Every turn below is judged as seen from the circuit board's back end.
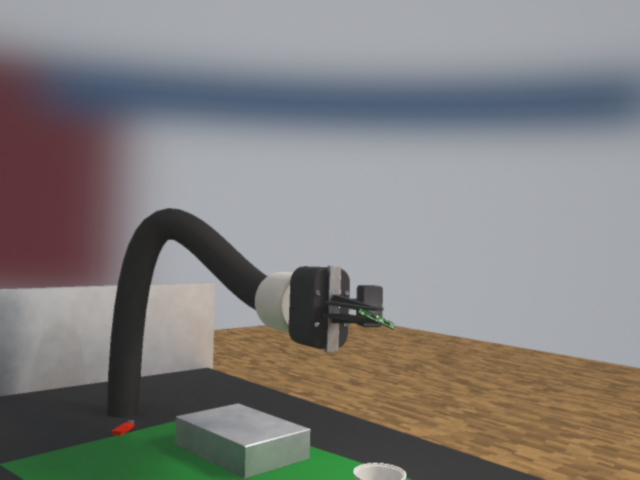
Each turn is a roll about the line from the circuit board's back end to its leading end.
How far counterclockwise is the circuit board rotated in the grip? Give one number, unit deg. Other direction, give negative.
+22
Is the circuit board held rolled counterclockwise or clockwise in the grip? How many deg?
Counterclockwise, 22°
